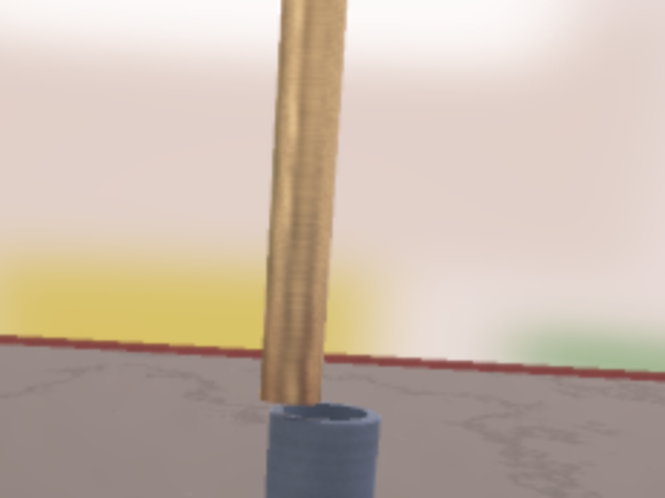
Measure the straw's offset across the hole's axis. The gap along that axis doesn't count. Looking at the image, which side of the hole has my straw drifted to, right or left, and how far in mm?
Left, 5.7 mm
